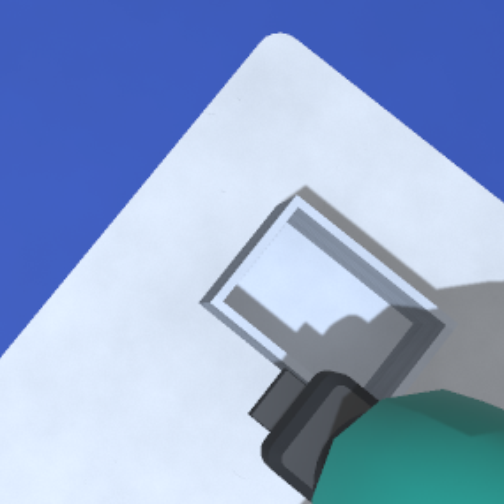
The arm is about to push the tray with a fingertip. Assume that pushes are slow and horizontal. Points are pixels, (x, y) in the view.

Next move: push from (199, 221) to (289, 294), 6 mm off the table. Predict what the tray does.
It slides along with almost no turn.
